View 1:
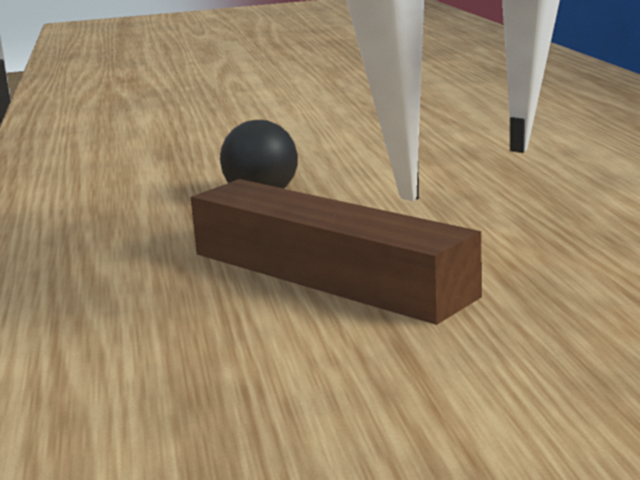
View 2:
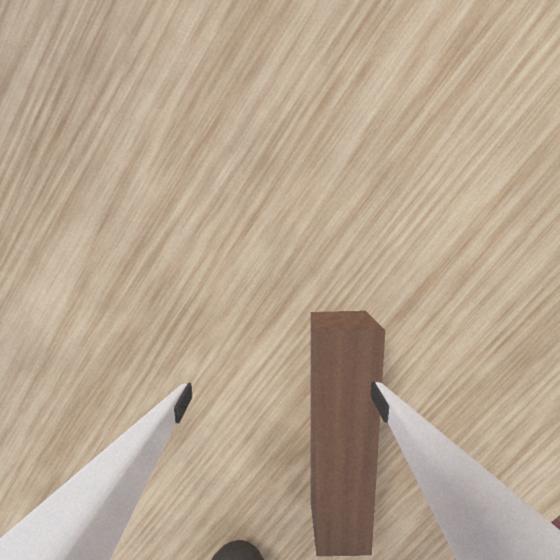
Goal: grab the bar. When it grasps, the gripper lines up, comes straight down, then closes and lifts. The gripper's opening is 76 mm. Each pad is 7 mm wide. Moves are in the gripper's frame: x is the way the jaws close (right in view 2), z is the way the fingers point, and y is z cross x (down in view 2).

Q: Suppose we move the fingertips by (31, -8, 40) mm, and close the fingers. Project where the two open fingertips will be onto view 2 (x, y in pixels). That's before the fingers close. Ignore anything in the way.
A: (268, 333) and (402, 332)

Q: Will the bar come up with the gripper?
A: Yes.

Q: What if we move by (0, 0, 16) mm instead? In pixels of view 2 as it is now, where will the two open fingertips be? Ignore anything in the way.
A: (202, 369) and (359, 368)
